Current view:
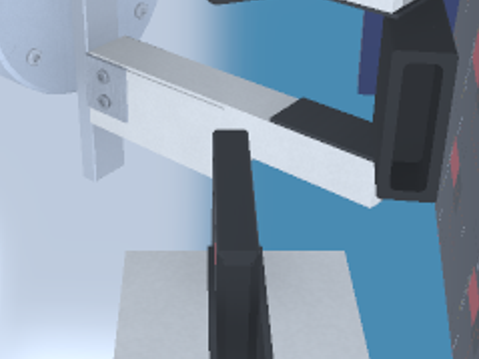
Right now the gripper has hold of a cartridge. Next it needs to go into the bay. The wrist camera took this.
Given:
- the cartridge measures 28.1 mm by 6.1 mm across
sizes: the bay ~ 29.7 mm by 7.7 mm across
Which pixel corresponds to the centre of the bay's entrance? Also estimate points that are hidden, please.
[415, 129]
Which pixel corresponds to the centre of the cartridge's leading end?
[228, 193]
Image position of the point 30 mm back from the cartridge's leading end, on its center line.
[235, 306]
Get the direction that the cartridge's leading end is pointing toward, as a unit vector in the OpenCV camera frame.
[0.01, -0.48, 0.88]
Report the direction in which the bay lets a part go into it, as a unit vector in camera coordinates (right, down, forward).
[0.15, -0.47, 0.87]
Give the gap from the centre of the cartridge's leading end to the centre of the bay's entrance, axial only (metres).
0.0284 m
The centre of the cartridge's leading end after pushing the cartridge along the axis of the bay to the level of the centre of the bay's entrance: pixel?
[243, 116]
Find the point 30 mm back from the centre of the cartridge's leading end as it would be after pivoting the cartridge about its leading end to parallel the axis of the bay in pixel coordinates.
[207, 304]
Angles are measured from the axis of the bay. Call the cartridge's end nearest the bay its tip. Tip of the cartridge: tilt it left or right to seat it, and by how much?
Right by 8°
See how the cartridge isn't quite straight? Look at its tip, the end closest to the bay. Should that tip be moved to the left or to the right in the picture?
Right
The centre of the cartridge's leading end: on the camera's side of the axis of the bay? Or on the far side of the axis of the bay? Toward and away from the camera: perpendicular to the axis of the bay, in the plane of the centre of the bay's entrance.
camera's side
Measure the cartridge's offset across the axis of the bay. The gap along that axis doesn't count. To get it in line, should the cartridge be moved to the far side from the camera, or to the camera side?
To the far side from the camera, 2.1 mm.
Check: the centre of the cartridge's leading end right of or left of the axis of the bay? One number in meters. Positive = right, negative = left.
-0.0346
